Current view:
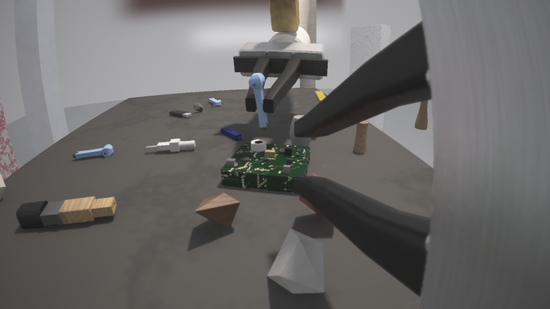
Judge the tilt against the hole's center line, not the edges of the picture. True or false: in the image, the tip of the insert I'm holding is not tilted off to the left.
True
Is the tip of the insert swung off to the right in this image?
Yes.
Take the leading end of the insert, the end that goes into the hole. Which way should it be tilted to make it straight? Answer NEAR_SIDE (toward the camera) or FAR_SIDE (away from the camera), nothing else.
NEAR_SIDE
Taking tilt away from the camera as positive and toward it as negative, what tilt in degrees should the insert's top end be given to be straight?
+5.6°
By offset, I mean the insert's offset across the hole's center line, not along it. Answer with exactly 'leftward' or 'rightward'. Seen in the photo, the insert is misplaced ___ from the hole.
rightward
